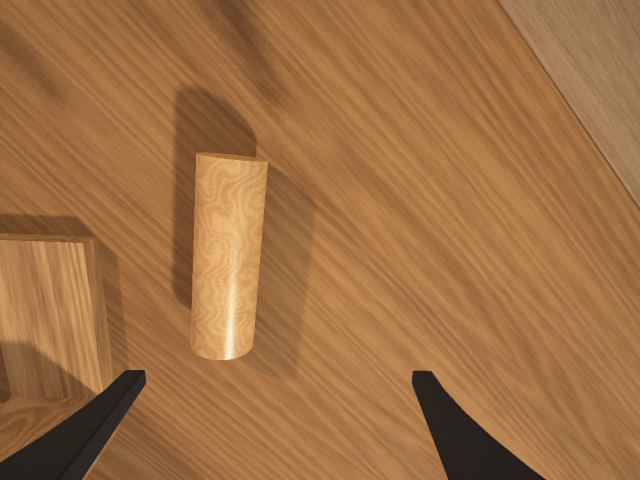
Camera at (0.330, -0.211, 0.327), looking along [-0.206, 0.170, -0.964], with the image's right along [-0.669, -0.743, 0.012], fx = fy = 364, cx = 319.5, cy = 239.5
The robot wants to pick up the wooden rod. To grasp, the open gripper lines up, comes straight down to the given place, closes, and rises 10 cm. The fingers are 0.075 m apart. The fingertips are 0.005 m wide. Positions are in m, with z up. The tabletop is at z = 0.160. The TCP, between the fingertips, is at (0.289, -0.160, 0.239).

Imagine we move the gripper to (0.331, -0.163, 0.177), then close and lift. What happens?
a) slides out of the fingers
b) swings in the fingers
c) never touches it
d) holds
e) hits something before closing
d

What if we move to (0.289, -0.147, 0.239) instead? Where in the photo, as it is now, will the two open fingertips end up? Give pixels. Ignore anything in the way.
(115, 403) and (376, 403)

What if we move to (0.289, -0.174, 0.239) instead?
(180, 345) and (453, 346)

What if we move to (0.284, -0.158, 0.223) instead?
(174, 361) and (404, 361)

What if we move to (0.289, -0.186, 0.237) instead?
(211, 316) and (485, 318)
